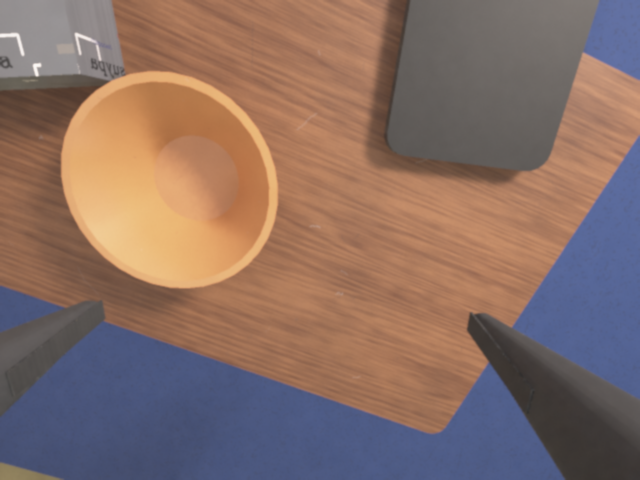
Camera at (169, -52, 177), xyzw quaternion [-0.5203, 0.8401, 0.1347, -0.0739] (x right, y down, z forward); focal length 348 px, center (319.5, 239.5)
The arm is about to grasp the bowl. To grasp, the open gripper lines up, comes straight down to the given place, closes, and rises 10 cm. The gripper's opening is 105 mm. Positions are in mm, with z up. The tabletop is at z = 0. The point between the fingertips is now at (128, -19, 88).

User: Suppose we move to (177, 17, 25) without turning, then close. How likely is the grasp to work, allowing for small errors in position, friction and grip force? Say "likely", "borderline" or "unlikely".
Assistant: likely

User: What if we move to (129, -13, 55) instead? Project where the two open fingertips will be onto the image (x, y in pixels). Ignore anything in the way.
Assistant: (143, 270) and (418, 279)

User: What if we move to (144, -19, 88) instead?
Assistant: (70, 264) and (449, 276)
